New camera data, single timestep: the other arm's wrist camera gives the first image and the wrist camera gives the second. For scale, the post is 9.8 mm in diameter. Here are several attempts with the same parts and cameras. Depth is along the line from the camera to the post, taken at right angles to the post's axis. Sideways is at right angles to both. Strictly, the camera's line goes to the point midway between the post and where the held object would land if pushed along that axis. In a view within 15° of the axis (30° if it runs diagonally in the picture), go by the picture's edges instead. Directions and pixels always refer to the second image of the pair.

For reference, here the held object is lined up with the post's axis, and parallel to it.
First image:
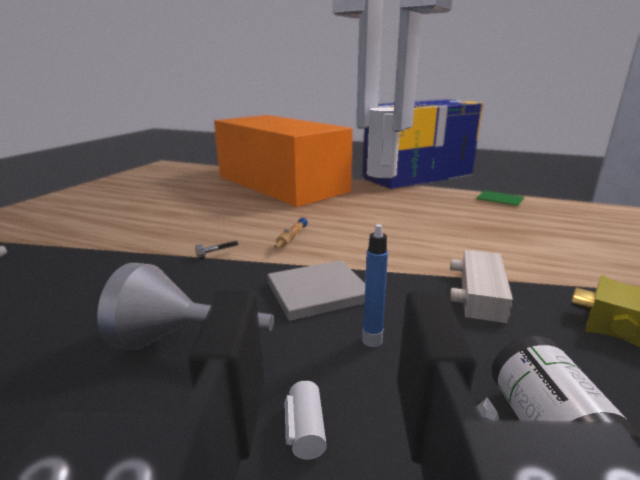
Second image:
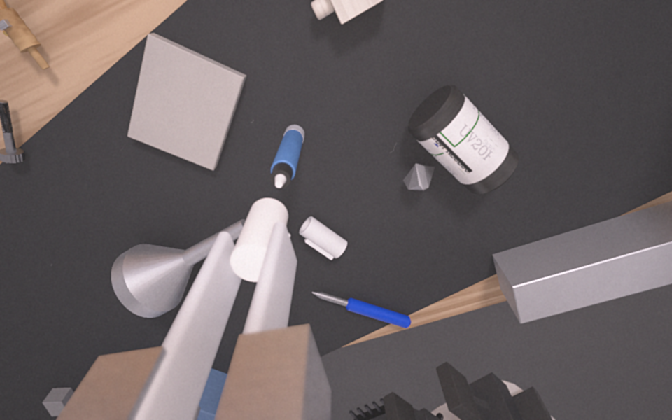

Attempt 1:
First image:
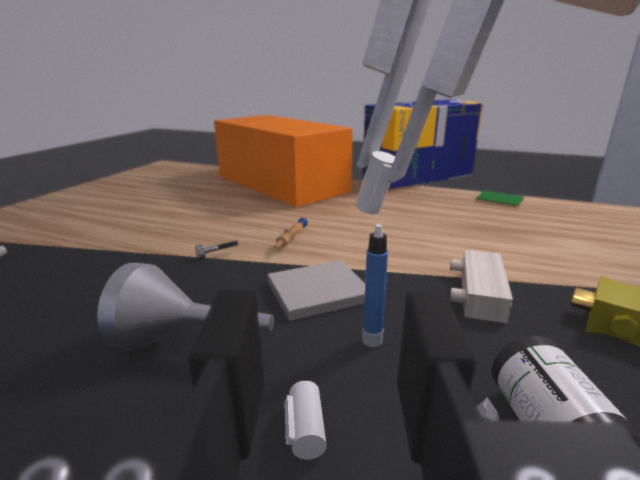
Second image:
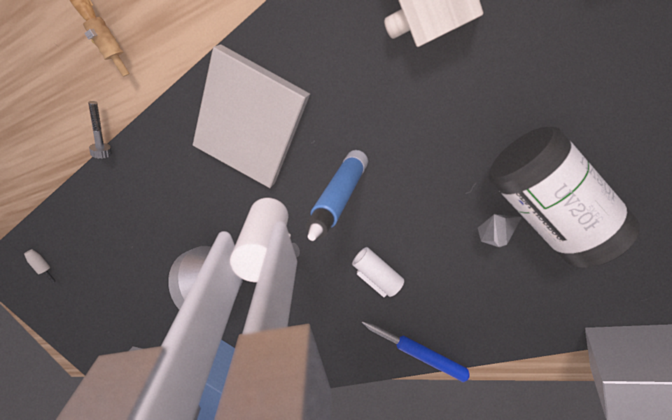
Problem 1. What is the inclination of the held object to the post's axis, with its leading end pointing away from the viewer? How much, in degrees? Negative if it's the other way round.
12
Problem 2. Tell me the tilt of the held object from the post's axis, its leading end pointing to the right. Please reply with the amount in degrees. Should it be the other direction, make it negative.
-12
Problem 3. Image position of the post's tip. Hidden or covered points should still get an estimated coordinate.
(311, 237)

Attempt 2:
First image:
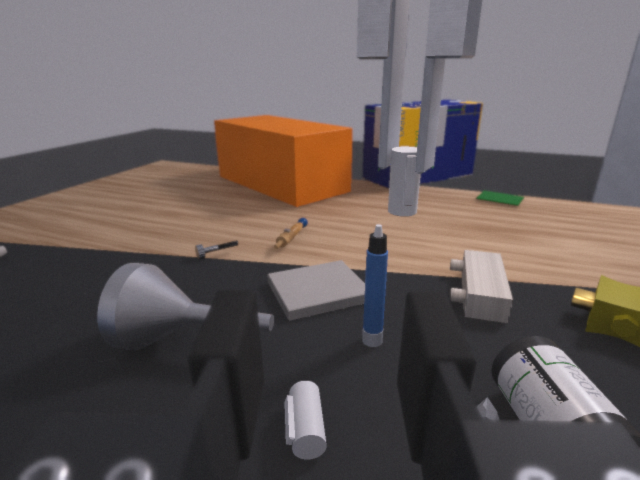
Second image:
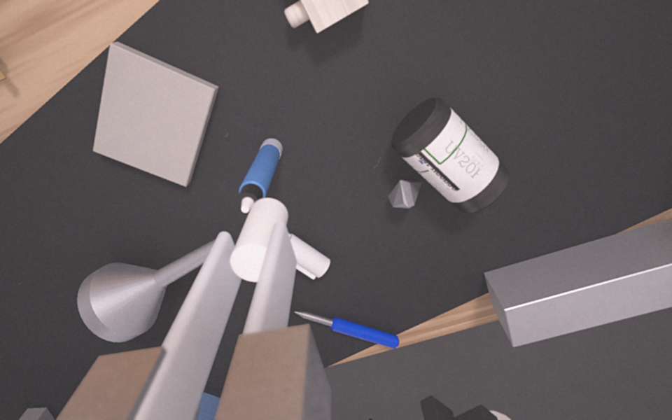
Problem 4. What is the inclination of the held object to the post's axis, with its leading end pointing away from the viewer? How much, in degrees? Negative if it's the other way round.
0
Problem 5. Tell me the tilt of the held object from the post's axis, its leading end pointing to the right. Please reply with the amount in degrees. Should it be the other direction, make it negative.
0
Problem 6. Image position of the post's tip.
(245, 209)

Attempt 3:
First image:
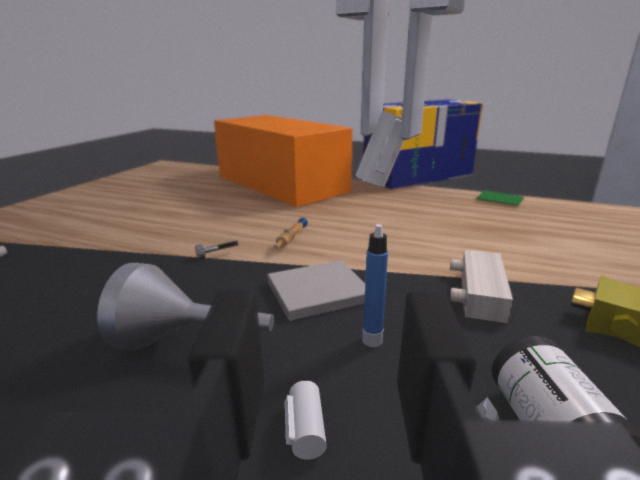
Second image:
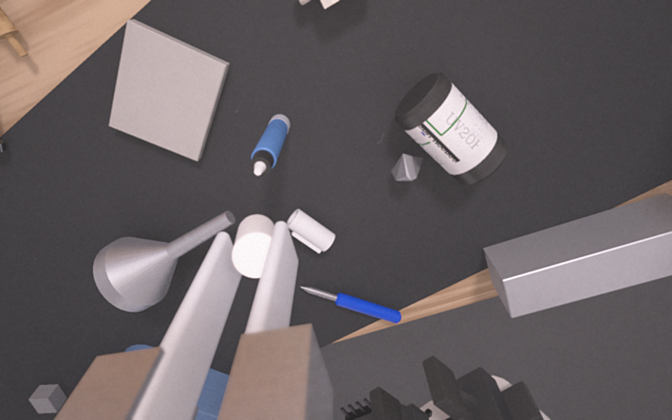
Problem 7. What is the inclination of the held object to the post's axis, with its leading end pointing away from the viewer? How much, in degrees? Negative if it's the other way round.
21
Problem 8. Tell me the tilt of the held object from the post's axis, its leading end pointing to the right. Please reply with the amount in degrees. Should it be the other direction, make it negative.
-3
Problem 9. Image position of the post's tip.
(257, 172)
